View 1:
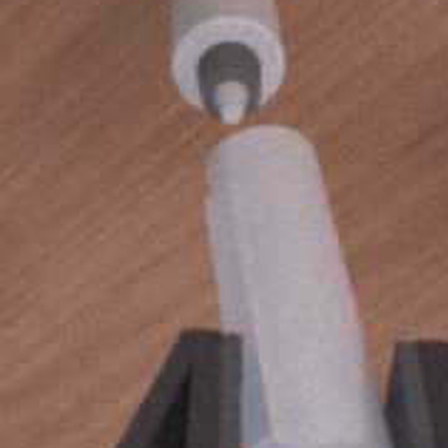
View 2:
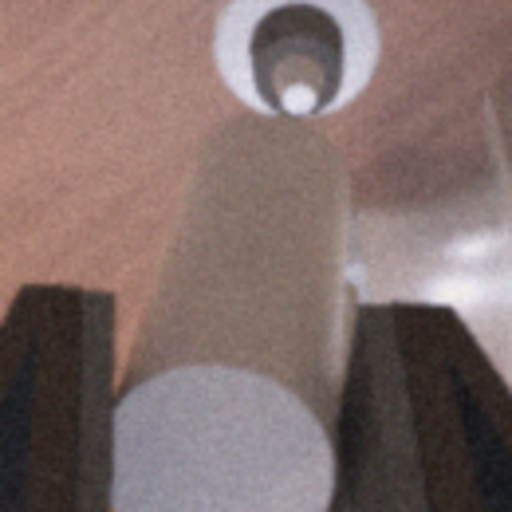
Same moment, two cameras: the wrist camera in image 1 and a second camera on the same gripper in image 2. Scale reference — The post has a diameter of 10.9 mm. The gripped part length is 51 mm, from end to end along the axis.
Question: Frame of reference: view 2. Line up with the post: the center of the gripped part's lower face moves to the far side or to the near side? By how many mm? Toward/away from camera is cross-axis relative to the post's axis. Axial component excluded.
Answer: Near side, 1.6 mm

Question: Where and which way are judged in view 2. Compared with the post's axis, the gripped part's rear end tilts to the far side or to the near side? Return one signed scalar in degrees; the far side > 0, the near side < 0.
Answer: -7

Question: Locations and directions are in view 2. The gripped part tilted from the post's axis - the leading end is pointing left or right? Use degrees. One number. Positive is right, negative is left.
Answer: 4
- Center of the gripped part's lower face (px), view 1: (261, 166)
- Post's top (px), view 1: (232, 114)
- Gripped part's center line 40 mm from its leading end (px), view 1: (309, 397)
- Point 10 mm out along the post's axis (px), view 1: (236, 151)
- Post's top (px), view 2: (299, 99)
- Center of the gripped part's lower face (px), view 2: (267, 189)
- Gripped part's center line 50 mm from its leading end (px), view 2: (217, 460)
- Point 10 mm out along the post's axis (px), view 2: (300, 143)
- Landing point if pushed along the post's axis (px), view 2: (267, 113)
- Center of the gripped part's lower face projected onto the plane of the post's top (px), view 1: (253, 104)

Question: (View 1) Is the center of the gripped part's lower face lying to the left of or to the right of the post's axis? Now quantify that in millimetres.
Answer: Right, 3.4 mm

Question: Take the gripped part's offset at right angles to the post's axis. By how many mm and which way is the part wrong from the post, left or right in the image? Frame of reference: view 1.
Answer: 3.4 mm right
